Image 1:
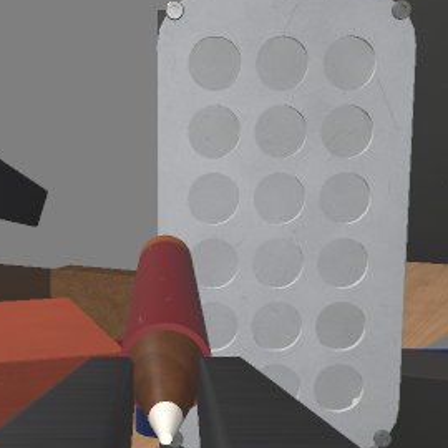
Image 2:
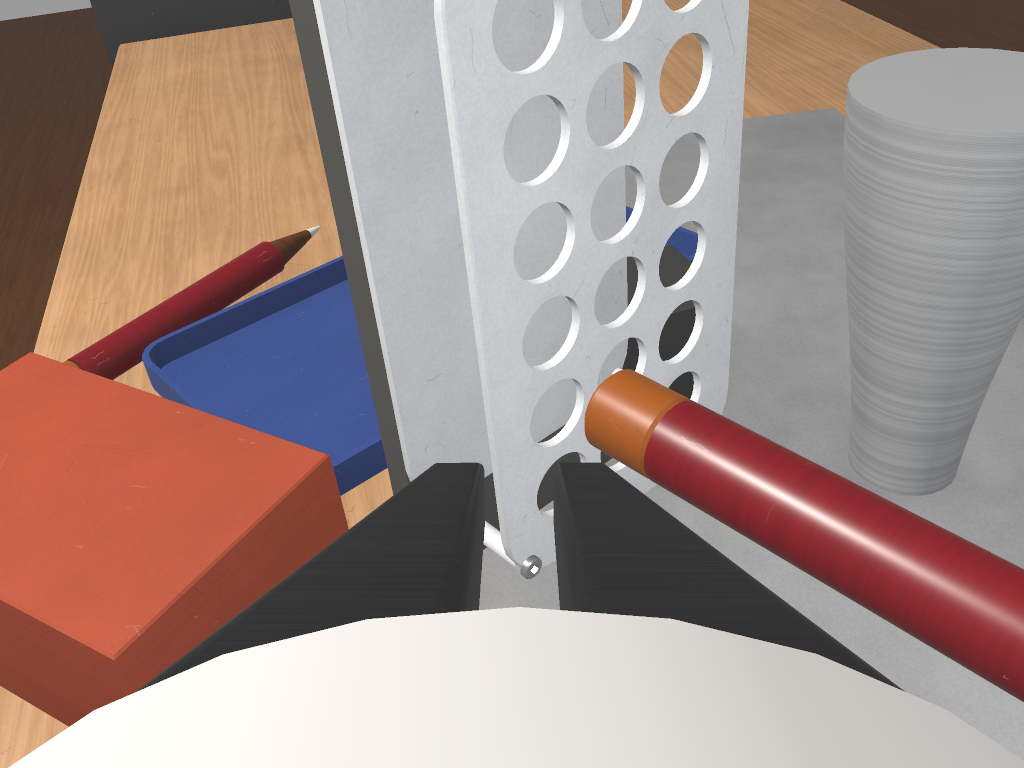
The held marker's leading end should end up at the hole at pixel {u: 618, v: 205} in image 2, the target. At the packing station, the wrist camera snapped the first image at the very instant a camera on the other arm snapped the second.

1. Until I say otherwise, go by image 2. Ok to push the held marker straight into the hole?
No. Move the held marker 36 mm up in the image and 18 mm farther from the camera. Then guide it straight in.
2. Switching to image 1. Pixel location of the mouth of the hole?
(279, 198)
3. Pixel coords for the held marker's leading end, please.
(165, 260)
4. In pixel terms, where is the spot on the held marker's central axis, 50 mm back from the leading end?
(165, 292)
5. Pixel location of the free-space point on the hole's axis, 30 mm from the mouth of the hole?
(293, 206)
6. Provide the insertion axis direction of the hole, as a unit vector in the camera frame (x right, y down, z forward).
[0.00, -0.17, 0.98]
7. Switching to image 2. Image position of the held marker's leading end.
(610, 406)
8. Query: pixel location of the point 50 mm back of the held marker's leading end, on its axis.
(861, 545)
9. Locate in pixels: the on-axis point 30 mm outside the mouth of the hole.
(735, 248)
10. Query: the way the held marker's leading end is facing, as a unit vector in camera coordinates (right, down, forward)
[-0.67, -0.38, 0.63]
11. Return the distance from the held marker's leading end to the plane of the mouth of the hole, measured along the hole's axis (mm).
32 mm
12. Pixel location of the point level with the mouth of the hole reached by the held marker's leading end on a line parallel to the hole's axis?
(493, 342)
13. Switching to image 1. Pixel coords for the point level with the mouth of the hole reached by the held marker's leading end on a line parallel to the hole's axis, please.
(165, 245)
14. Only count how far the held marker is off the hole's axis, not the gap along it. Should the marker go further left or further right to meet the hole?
right
